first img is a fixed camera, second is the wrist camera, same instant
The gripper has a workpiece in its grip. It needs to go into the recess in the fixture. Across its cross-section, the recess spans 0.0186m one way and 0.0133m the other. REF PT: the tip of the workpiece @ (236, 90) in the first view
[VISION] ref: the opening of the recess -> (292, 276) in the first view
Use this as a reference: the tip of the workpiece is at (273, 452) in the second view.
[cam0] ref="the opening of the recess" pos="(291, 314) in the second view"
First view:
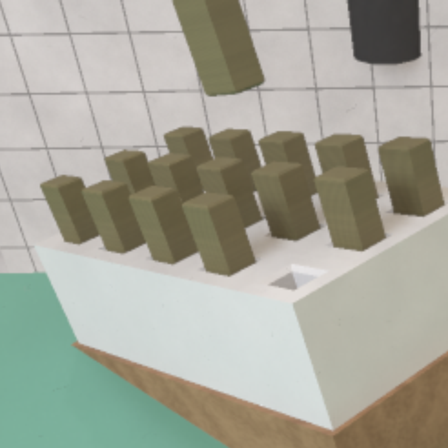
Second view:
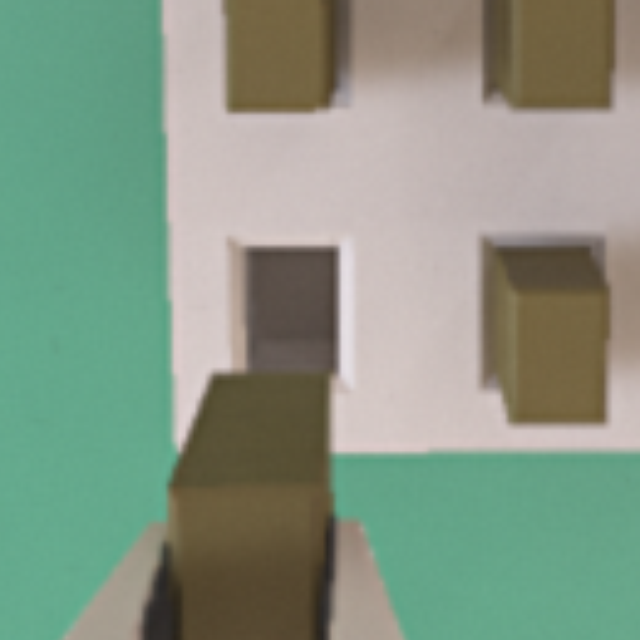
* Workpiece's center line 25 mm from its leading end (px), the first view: (209, 12)
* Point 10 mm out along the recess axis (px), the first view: (284, 251)
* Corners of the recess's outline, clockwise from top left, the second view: (242, 249), (338, 248), (340, 379), (245, 380)
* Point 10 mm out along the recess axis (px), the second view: (288, 330)
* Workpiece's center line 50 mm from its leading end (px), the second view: (248, 584)
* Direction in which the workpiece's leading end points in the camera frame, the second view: [-0.01, -0.28, 0.96]
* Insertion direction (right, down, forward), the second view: [-0.01, -0.34, 0.94]
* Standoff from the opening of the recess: 68 mm
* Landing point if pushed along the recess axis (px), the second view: (296, 318)
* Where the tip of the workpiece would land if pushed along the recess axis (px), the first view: (294, 276)
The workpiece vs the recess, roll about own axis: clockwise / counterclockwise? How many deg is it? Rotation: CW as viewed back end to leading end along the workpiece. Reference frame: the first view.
0°
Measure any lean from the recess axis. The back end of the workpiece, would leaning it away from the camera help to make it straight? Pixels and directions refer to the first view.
No
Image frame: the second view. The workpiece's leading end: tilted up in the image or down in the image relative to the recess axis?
Down
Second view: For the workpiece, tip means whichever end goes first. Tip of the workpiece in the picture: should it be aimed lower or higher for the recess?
higher
